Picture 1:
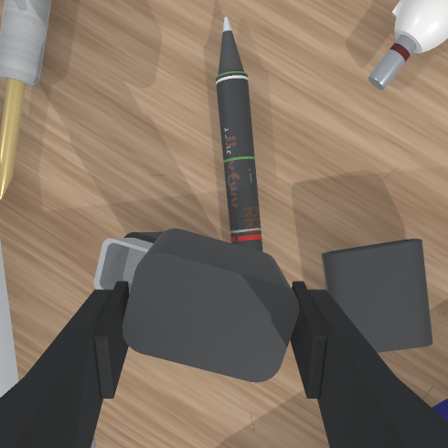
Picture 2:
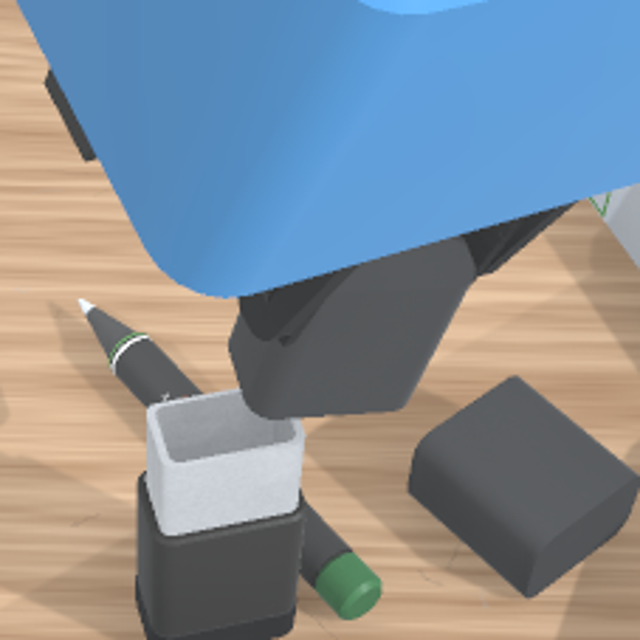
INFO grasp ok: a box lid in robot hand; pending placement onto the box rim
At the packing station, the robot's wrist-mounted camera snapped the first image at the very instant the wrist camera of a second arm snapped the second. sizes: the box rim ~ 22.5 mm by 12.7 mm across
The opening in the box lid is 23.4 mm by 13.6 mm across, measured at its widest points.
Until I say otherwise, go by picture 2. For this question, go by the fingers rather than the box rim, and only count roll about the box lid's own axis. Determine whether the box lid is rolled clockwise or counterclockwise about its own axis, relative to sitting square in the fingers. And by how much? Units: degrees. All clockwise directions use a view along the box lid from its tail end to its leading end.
clockwise, 15°

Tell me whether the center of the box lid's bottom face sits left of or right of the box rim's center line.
right

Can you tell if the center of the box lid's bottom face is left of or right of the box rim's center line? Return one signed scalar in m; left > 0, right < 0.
-0.013

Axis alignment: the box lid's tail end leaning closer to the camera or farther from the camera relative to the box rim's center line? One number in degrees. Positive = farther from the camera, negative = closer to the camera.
-1

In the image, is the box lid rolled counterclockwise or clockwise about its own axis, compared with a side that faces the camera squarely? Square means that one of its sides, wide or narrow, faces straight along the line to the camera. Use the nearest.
counterclockwise

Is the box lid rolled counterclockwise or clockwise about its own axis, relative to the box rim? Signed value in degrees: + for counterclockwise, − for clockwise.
0

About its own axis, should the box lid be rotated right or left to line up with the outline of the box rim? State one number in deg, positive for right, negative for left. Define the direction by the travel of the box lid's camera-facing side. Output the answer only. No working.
0

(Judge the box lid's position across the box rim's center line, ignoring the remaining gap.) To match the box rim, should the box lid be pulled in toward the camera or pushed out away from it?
Pulled in

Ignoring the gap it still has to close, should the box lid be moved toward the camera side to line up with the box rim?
Yes
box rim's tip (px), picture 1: (143,276)
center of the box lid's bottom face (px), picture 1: (211,279)
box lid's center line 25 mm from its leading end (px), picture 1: (210,311)
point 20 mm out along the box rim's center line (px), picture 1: (112,285)
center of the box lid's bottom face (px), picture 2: (318,370)
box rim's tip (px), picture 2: (225,423)
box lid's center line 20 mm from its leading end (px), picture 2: (356,287)
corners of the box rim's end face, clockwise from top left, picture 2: (143,405), (284,379), (308,442), (163,470)
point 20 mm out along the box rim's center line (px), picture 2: (230,335)
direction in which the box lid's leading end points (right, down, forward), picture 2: [-0.23, 0.57, 0.79]
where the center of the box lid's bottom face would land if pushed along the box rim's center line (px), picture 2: (317,383)
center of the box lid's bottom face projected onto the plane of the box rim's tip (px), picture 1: (213,277)
